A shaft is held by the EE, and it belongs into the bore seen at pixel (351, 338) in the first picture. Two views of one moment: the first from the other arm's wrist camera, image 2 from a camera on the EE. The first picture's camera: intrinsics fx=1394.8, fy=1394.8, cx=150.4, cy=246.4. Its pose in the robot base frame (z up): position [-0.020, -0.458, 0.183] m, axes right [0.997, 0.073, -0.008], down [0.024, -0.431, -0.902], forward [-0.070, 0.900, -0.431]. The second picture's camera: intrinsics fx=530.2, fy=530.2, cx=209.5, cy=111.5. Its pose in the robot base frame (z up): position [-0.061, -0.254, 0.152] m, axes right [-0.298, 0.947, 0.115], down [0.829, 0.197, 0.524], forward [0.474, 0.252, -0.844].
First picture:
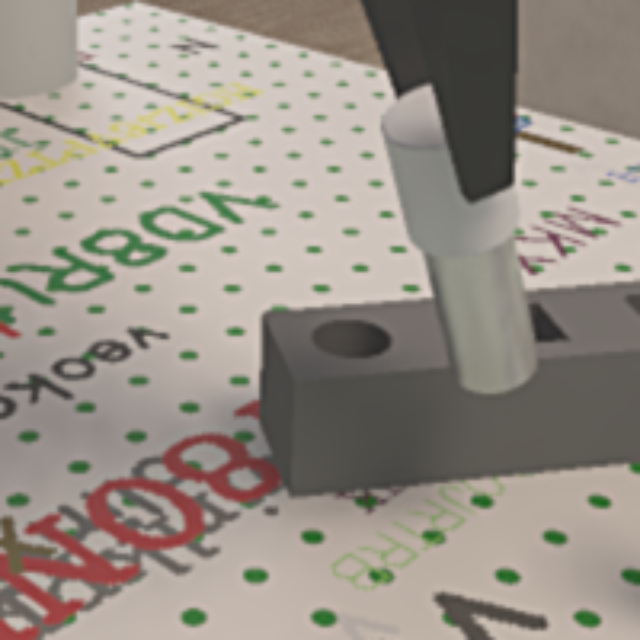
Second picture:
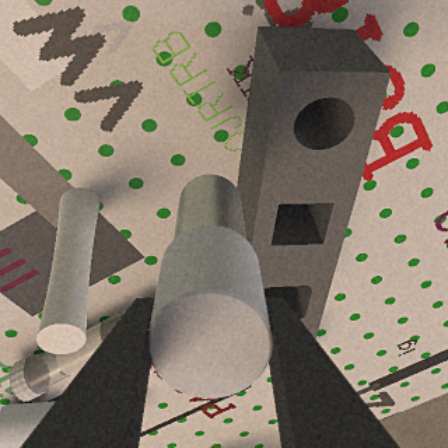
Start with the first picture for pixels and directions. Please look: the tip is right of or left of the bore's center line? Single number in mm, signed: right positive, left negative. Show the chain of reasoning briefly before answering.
Tip at [494, 365], bore at [351, 338]
Gap along the axis ≈ 9.8 mm
Pushed straight in, it lands at [490, 407]
Its miss has a component of 143.4 px right
Scale that way ≈ 4.79 px/mm
Offset = 143.4 / 4.79 = 29.9 mm
=> 29.9
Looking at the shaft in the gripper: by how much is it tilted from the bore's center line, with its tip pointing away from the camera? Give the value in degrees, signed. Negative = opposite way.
14
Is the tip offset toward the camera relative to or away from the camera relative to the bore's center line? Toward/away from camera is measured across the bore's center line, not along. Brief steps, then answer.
The first picture: tip at [494, 365], bore at [351, 338]
The second picture: tip at [210, 202], bore at [324, 124]
Let g be the gap along the axis, d the offset away from the first picture's camera, and s the offset to the right in the first picture
s ≈ 29.9 mm
In the first picture it looks -3.5 mm out along the axis: 0.87 g + 0.48 d - 0.03 s = -3.5
In the second picture it looks -37.8 mm across the axis (right is positive): 0.57 d - 0.82 s = -37.8
Solving: g = 9.9 mm, d = -23.3 mm
=> toward
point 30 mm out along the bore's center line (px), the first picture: [359, 215]
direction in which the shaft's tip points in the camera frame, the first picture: [0.30, 0.77, 0.57]
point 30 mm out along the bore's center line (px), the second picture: [361, 193]
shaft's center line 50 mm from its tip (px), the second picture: [210, 306]
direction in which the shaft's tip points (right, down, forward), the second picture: [0.00, -0.22, 0.97]
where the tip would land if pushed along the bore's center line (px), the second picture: [206, 180]
